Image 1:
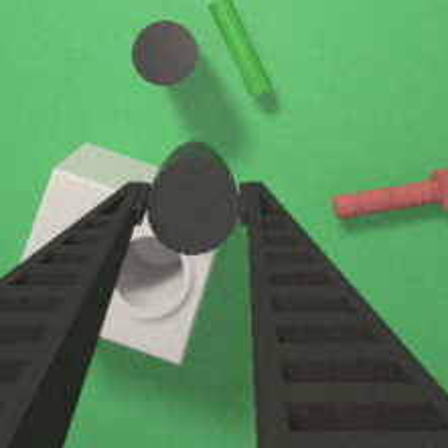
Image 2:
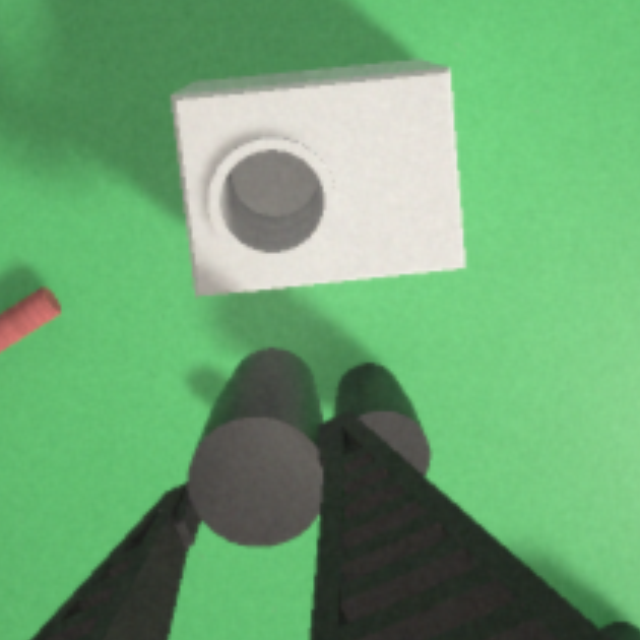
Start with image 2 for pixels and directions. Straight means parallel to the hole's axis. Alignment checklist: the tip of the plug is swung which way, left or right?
right

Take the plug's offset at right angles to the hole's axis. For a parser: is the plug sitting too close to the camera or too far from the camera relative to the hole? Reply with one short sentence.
It is too far from the camera.

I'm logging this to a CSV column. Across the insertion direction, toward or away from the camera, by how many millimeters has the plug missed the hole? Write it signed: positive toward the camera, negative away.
-41.2

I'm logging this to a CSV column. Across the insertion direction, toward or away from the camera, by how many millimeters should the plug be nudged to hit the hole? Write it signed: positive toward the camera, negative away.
41.2

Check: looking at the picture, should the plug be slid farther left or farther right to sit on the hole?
Farther left
